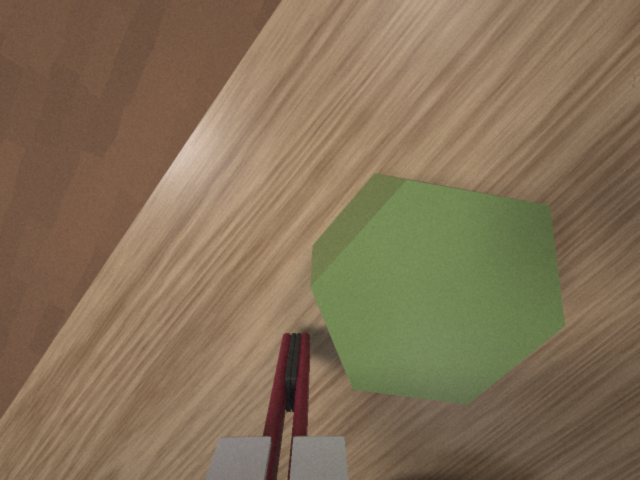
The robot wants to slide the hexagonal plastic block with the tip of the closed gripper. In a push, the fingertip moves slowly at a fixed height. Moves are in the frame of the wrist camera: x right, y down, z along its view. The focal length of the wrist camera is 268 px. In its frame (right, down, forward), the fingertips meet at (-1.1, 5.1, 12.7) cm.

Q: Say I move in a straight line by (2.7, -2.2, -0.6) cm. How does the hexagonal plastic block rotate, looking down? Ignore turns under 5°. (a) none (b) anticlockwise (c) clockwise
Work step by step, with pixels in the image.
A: The push goes from (296, 347) to (355, 303).
In the image, it goes mostly right.
The center of mass is at (416, 278). Projected to the push's height, it's at (406, 266).
The push's line passes through the center of mass.
Pushing right, through the center of mass, slides it with almost no turn.
Answer: a
